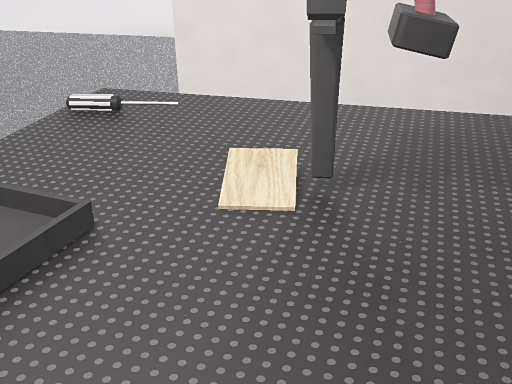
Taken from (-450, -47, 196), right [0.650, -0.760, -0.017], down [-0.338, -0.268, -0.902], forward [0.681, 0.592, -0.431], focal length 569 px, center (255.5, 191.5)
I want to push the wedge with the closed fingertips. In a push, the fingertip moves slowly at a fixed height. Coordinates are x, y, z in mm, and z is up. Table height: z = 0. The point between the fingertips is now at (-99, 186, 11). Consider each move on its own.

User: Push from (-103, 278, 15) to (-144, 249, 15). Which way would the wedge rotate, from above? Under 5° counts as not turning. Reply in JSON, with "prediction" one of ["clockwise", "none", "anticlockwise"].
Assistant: {"prediction": "anticlockwise"}

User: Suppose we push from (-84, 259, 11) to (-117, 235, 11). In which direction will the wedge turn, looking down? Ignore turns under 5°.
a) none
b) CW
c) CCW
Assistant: a

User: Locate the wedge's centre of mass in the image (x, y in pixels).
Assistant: (261, 176)

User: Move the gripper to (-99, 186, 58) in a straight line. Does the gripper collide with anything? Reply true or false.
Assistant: false

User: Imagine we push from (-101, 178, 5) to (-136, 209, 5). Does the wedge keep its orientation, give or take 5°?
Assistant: No

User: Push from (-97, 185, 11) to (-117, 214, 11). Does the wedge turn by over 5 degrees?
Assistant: No.

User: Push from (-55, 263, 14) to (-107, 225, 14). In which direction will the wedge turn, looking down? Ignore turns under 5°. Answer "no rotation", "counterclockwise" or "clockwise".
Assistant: clockwise

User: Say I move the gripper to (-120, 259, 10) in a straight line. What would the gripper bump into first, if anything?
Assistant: The wedge

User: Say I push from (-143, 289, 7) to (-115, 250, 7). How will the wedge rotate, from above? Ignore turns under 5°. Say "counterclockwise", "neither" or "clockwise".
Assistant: clockwise

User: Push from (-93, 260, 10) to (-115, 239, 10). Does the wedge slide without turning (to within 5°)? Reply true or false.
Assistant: true

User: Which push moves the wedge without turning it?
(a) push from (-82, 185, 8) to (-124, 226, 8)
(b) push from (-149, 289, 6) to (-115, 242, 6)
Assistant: (a)

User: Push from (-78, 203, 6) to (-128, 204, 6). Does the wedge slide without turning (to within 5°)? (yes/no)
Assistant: no

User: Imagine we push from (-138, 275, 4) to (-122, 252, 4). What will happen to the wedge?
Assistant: It slides, and turns clockwise by about 15° (seen from above).
